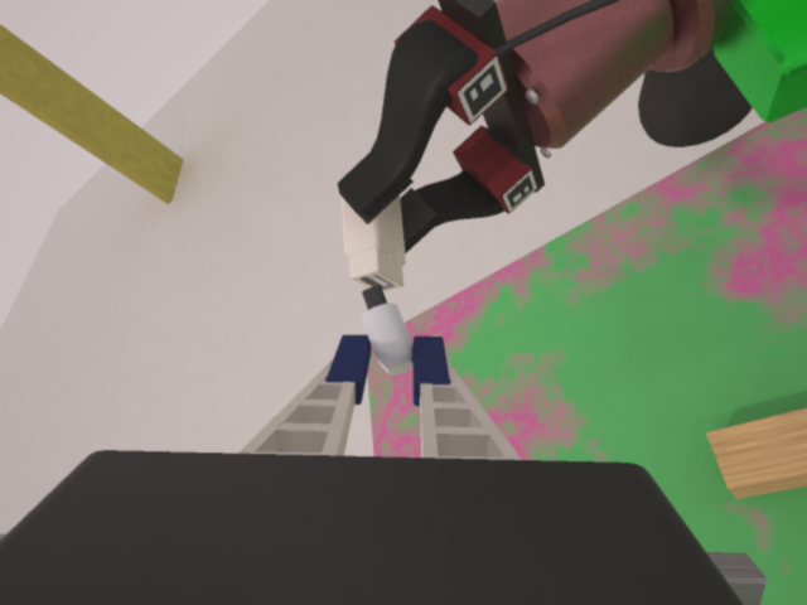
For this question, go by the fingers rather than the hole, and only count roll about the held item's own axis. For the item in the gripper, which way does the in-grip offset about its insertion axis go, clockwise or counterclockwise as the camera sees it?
counterclockwise

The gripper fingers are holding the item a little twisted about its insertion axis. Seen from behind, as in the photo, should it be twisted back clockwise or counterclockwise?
Clockwise

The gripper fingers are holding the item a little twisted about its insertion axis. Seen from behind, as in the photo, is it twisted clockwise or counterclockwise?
Counterclockwise

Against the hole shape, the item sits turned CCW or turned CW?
CW

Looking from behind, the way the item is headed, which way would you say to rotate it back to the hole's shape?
Counterclockwise.

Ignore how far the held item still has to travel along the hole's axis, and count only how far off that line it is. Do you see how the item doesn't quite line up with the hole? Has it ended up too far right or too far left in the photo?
It's ended up too far left.

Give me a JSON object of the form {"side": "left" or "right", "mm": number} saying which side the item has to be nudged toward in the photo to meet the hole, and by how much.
{"side": "right", "mm": 1.8}

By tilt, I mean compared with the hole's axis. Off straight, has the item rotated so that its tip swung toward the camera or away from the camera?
Away from the camera

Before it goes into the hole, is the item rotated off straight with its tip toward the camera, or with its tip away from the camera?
It's rotated with its tip away from the camera.

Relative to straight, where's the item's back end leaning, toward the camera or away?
It's leaning toward the camera.

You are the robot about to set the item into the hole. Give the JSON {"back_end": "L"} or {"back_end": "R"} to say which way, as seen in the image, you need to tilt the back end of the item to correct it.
{"back_end": "L"}

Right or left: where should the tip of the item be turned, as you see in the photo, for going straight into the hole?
right

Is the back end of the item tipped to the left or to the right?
right

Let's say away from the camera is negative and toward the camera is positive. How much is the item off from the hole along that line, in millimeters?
+8.9 mm

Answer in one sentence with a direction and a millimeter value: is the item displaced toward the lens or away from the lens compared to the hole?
It is displaced 8.9 mm toward the lens.
